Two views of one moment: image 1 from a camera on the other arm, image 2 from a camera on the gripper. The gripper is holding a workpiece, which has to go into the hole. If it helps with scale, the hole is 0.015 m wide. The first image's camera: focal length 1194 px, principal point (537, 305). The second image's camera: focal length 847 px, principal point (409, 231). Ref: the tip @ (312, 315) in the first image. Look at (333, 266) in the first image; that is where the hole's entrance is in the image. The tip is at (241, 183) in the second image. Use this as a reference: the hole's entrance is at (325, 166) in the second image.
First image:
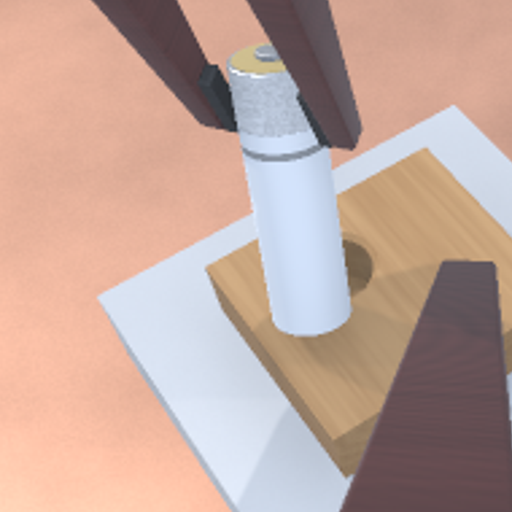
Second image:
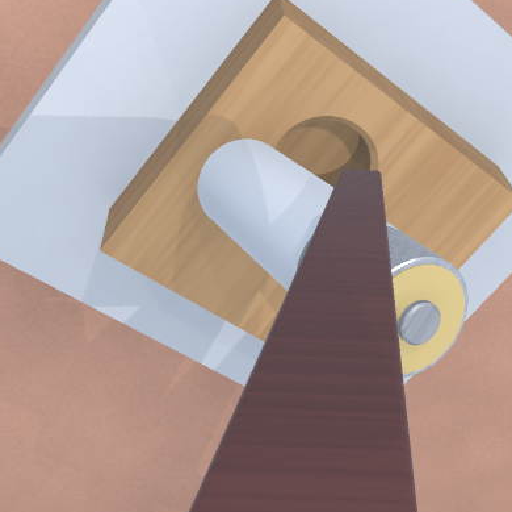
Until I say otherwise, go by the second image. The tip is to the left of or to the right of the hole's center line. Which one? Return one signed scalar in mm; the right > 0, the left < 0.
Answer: -13.1

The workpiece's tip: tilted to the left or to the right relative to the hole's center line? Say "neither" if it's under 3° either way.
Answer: left

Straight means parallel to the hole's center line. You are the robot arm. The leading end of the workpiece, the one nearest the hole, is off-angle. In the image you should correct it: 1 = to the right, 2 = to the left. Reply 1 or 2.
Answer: 1

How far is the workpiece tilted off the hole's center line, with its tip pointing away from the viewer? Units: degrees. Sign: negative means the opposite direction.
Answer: 3

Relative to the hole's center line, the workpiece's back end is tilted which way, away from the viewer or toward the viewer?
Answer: toward
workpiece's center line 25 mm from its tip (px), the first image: (293, 194)
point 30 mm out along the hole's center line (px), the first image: (306, 160)
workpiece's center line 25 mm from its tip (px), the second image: (313, 239)
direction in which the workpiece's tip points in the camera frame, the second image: [-0.53, -0.34, 0.78]
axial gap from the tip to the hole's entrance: 2.5 mm
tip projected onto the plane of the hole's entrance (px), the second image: (241, 176)
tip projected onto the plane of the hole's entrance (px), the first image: (314, 322)
